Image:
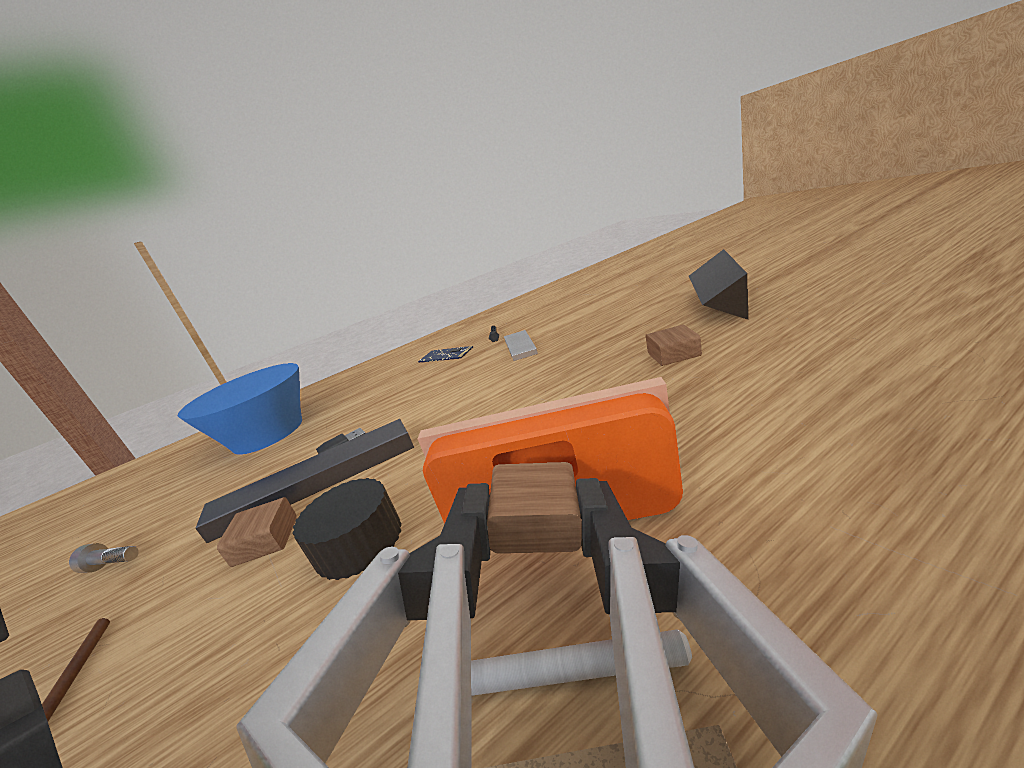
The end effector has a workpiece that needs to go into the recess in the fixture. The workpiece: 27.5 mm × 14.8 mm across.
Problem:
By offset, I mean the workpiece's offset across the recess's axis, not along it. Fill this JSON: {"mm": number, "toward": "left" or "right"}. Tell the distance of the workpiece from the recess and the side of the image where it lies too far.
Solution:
{"mm": 1, "toward": "left"}
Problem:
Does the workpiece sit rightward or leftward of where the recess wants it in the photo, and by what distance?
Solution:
Leftward, 1 mm
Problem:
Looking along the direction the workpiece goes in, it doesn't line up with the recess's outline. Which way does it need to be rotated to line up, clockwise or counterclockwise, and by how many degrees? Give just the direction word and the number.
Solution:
counterclockwise 11
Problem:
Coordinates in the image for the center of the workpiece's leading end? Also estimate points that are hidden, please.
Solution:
(533, 480)
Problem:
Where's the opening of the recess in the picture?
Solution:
(535, 466)
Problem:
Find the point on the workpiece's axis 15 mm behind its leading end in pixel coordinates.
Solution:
(533, 510)
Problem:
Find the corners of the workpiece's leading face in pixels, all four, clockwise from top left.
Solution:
(491, 464), (572, 461), (572, 496), (495, 498)
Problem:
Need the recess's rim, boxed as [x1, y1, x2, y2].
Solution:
[489, 438, 580, 492]
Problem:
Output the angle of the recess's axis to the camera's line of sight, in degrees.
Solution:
36
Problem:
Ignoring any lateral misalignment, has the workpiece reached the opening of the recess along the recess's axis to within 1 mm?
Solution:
No
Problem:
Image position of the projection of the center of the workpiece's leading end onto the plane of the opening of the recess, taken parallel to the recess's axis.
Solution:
(532, 468)
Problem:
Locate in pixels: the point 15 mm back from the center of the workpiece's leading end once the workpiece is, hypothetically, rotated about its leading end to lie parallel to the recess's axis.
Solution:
(534, 510)
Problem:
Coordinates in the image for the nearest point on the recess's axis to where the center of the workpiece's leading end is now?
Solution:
(535, 479)
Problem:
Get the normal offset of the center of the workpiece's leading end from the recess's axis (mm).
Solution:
1
